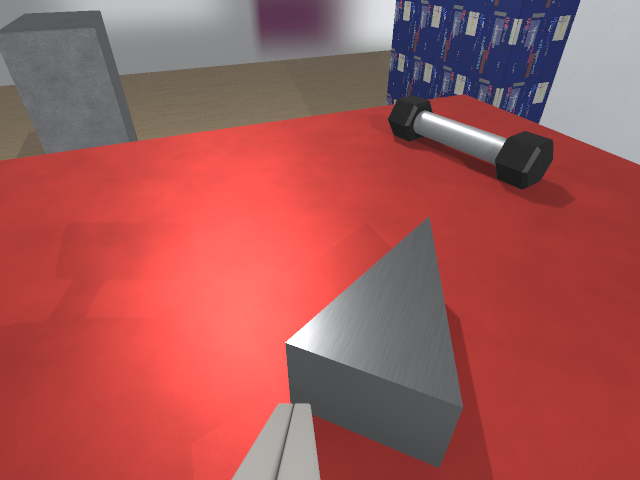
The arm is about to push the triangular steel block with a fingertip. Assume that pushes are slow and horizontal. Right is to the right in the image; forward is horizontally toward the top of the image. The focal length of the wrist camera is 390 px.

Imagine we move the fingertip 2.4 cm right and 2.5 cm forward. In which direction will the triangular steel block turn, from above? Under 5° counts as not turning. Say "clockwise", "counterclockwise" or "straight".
straight

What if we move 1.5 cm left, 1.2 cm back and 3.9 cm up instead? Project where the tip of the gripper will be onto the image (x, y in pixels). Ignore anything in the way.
(230, 384)

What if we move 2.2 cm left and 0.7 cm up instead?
(228, 407)

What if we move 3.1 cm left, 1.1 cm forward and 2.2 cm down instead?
(222, 422)

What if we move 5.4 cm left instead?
(140, 418)

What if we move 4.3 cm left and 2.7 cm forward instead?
(193, 354)

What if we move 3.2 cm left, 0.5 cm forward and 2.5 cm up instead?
(193, 362)
